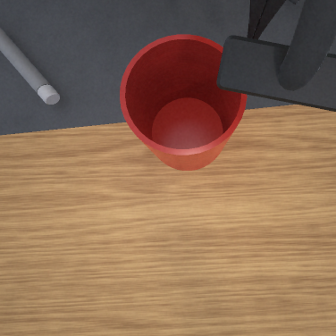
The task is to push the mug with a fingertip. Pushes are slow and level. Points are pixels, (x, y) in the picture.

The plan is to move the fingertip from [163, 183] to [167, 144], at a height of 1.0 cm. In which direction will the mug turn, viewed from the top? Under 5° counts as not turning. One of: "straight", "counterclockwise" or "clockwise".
clockwise
